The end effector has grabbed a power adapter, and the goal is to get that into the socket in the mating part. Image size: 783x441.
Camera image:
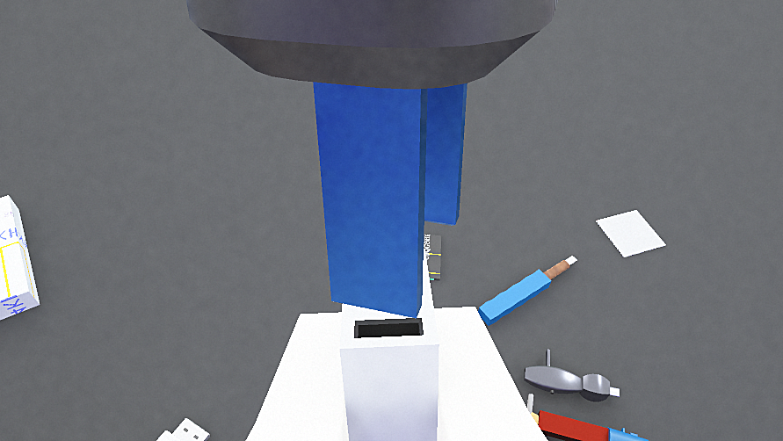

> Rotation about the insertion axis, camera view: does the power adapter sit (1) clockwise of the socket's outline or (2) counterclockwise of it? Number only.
1

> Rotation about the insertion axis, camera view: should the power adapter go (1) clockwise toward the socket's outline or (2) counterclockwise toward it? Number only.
2

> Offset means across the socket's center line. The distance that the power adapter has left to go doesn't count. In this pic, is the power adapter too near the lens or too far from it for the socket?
Too near

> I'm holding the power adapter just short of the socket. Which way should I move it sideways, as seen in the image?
Left.

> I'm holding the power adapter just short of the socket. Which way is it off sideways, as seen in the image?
Right.

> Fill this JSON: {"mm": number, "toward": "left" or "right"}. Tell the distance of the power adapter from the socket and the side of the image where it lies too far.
{"mm": 2, "toward": "right"}
